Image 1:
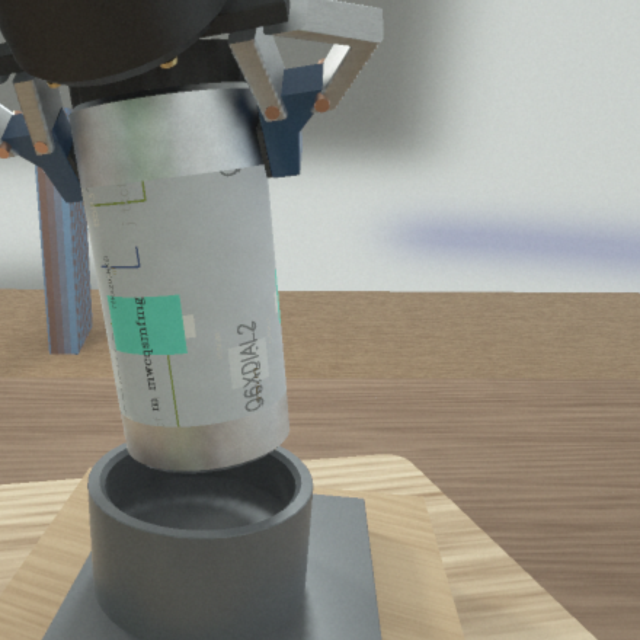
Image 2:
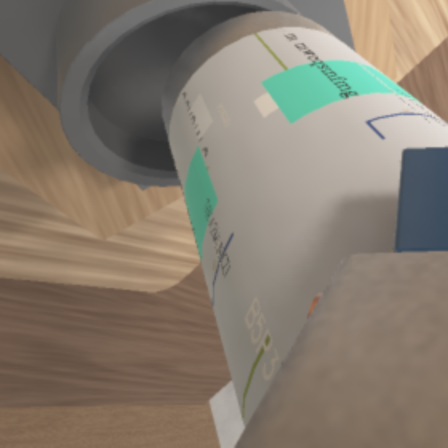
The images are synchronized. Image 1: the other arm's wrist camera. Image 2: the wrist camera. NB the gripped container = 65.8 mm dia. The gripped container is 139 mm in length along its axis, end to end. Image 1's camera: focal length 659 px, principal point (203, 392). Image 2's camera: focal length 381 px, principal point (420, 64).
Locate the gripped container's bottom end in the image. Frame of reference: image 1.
(208, 438)

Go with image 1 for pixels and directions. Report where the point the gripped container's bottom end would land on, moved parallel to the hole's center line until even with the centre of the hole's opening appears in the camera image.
(208, 458)

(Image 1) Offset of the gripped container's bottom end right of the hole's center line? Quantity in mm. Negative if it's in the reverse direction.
+3.0

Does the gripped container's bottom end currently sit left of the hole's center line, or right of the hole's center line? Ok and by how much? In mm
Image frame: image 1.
right, 3.0 mm

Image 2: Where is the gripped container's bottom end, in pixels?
(265, 93)

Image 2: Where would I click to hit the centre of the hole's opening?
(218, 97)

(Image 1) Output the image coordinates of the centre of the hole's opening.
(200, 474)

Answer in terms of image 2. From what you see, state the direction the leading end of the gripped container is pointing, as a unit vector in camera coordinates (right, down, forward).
[-0.60, -0.40, 0.69]

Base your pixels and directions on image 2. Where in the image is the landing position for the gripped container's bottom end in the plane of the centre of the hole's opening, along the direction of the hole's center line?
(257, 80)

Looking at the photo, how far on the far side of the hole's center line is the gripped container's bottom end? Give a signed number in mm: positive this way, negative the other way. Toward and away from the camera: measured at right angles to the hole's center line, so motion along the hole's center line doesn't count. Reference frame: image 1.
+14.5

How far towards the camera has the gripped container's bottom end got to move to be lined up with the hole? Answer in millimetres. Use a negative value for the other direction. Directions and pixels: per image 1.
+14.5

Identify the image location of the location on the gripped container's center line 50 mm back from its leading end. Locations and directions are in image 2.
(321, 171)

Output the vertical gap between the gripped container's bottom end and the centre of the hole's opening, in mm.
8.9 mm

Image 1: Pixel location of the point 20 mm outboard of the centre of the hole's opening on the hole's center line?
(201, 427)

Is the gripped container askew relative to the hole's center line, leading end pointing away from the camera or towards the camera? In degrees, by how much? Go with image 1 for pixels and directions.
towards, 2°
